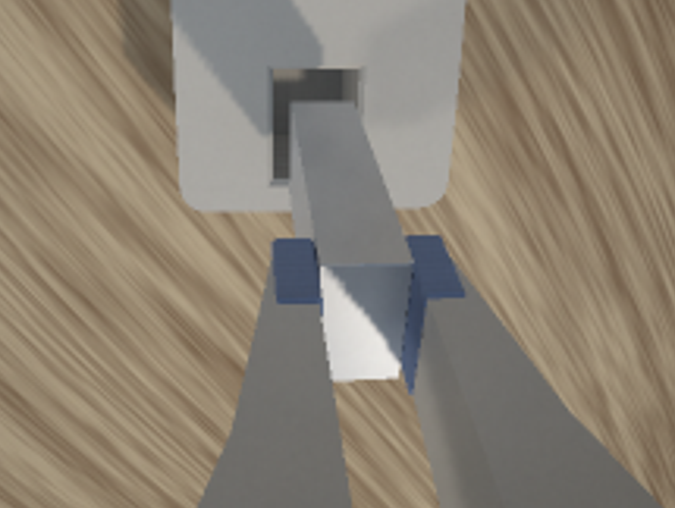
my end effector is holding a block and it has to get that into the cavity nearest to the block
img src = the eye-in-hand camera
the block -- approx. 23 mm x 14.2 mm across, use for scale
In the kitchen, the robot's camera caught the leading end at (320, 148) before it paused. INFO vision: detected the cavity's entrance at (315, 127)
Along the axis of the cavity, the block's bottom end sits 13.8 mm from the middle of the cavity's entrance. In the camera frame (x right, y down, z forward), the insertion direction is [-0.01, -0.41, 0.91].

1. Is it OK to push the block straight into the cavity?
Yes. It's lined up and straight, so guide it straight in.
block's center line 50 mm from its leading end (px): (349, 268)
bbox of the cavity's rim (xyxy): [273, 70, 360, 181]
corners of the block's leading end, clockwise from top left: (290, 101), (353, 101), (348, 191), (289, 192)
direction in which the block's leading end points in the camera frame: [-0.01, -0.41, 0.91]
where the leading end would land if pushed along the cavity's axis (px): (315, 124)
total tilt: 0 degrees
